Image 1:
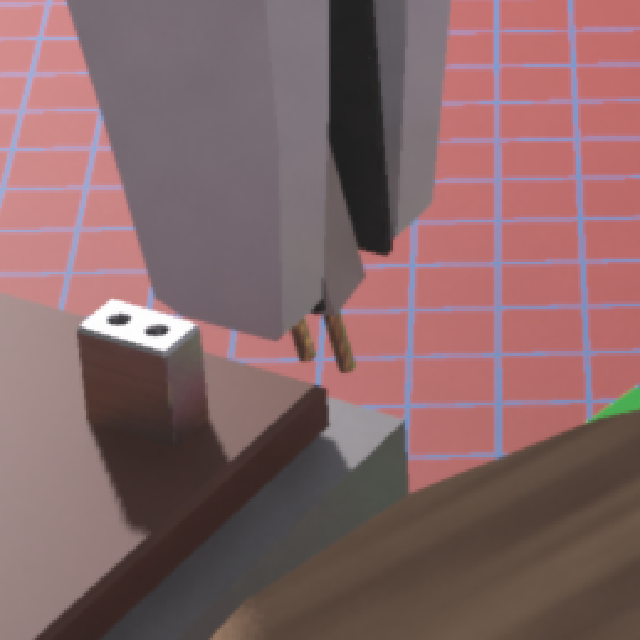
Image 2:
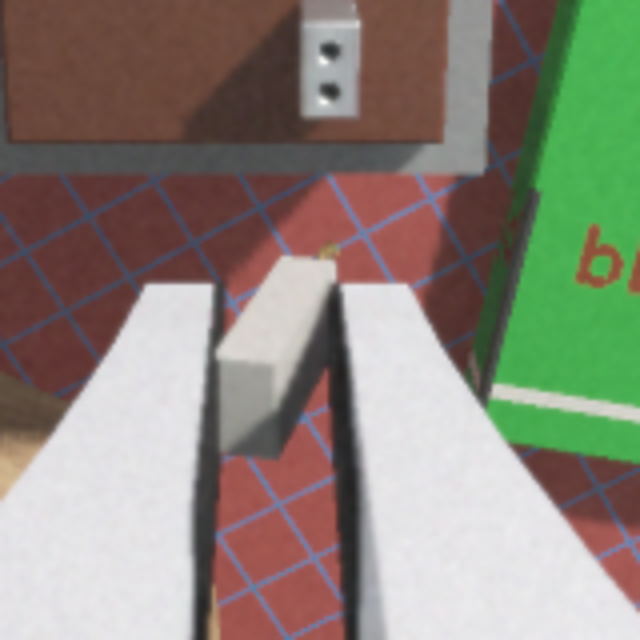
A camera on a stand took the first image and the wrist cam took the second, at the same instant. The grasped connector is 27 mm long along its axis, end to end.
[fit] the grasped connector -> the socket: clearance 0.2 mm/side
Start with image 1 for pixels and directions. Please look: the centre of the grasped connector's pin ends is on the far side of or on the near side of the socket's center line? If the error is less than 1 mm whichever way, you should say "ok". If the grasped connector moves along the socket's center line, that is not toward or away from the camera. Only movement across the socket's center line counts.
Near side
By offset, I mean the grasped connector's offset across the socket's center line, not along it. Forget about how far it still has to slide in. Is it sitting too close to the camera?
Yes
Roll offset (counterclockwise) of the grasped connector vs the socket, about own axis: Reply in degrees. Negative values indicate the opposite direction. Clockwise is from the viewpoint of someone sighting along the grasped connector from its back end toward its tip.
0
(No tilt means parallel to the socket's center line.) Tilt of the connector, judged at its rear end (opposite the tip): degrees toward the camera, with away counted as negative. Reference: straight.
11°
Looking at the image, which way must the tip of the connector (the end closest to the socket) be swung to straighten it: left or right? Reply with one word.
left
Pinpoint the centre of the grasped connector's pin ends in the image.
(326, 361)
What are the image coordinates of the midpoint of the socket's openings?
(137, 324)
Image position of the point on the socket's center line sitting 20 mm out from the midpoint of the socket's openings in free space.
(112, 95)
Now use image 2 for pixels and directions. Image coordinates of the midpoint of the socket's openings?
(329, 72)
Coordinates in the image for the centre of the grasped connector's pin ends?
(330, 268)
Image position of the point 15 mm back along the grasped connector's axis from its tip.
(287, 339)
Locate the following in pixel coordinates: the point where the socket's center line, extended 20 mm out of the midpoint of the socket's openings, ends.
(338, 150)
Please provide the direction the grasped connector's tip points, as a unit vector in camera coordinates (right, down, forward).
[0.25, -0.30, 0.92]
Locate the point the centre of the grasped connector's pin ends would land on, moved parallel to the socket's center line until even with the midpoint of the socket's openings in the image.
(329, 260)
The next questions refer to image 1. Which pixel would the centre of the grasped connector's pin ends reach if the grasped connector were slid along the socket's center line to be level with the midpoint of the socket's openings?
(328, 378)
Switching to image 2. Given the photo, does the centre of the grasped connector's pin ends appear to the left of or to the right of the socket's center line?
Left
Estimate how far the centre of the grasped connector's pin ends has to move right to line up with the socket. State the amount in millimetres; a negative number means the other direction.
1
